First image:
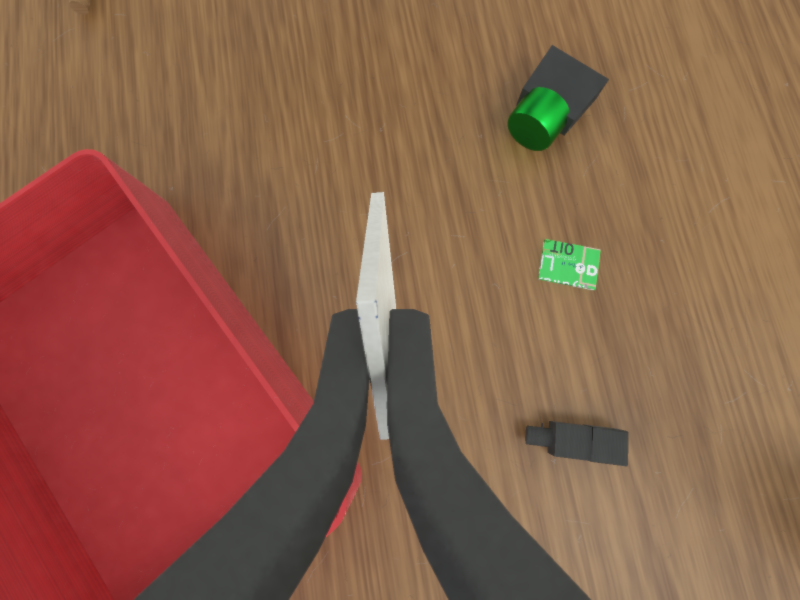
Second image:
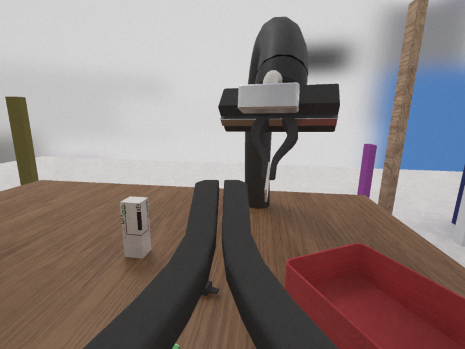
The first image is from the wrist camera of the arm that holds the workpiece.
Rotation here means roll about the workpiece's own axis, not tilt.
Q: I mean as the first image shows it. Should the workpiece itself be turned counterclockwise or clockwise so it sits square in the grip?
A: Clockwise
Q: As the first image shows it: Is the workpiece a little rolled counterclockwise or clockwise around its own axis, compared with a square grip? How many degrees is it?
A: Counterclockwise, 5°
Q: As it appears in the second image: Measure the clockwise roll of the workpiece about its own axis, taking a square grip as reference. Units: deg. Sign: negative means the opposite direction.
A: 5
